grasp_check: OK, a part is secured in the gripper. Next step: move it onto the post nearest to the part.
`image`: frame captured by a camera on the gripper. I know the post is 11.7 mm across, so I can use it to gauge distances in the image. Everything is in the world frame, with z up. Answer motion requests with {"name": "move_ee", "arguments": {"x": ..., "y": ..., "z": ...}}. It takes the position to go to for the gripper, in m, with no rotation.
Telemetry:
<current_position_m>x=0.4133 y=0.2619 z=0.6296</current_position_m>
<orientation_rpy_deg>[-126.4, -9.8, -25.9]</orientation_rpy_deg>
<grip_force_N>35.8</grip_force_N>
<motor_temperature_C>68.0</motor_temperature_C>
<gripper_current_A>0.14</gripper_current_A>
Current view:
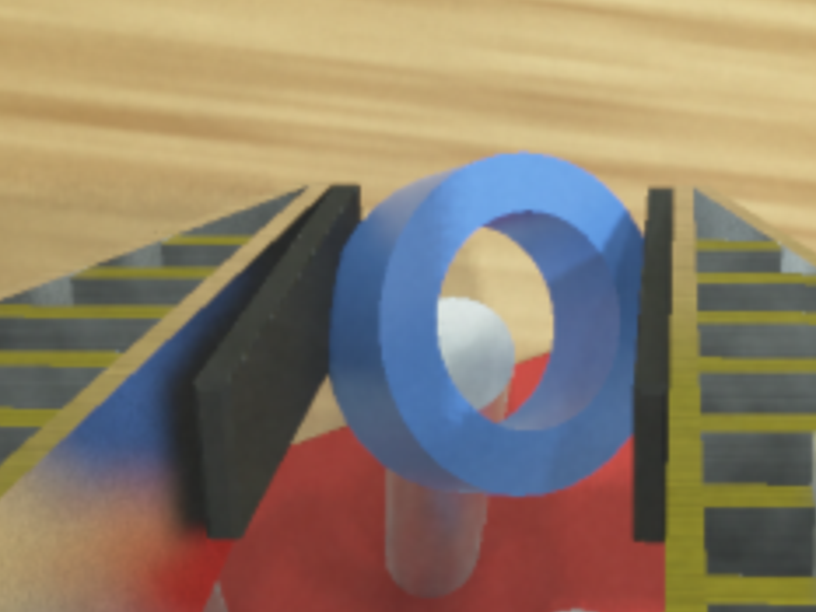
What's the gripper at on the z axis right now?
0.6296
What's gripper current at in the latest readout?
0.14 A
